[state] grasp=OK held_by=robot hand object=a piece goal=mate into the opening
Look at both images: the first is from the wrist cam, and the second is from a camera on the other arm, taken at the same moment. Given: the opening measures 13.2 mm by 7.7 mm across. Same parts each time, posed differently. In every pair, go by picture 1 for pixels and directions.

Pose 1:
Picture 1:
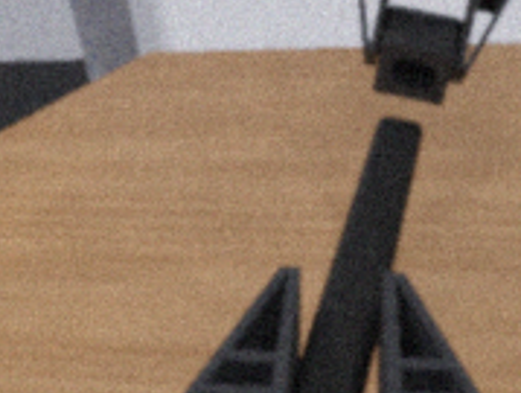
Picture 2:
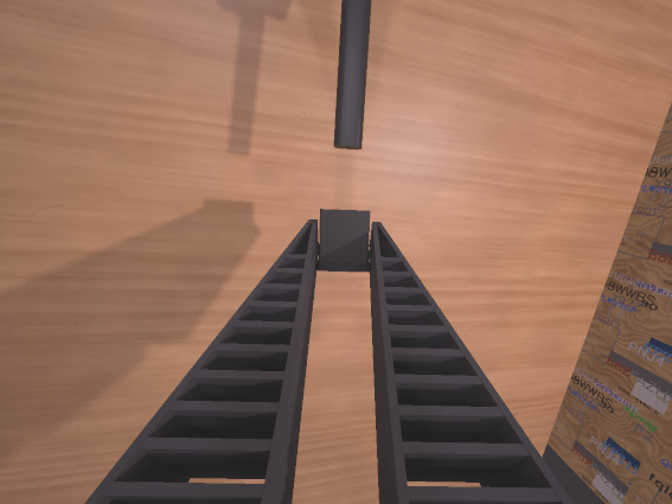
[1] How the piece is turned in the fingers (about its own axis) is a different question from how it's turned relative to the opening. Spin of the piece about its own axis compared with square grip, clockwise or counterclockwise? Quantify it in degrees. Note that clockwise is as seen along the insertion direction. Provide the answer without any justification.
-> 5.0° clockwise
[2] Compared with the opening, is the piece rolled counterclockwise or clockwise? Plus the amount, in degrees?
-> 1.5° counterclockwise
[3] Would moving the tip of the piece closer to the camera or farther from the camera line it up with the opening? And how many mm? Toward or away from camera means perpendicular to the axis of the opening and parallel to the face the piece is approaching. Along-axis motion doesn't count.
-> 2.6 mm closer
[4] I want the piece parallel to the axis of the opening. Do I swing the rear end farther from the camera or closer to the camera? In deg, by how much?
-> 0.6° farther
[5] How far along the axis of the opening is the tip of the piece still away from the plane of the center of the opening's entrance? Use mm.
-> 25.7 mm

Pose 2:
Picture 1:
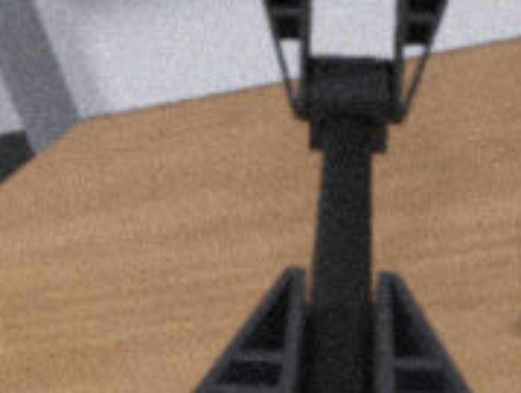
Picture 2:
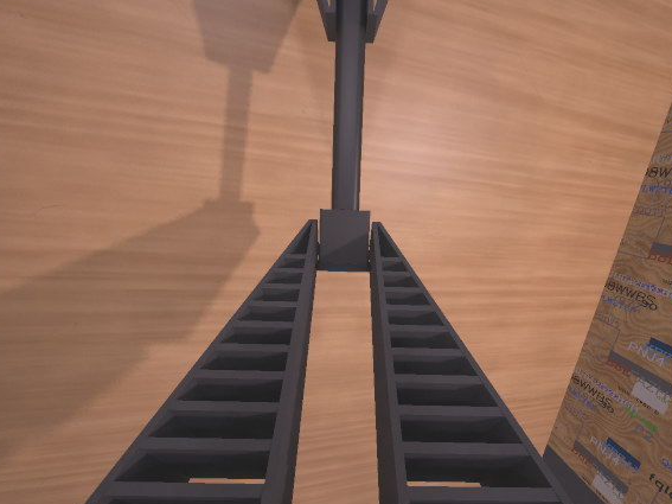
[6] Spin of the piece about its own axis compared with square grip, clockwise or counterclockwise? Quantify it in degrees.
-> 0.0°
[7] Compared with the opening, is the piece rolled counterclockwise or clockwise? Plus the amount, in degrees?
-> 0.0°
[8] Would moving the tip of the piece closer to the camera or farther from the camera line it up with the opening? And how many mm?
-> 0.0 mm
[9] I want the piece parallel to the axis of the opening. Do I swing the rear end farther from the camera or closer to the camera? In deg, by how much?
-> 0.0°
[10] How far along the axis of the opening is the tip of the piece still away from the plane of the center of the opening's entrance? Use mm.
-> 0.2 mm
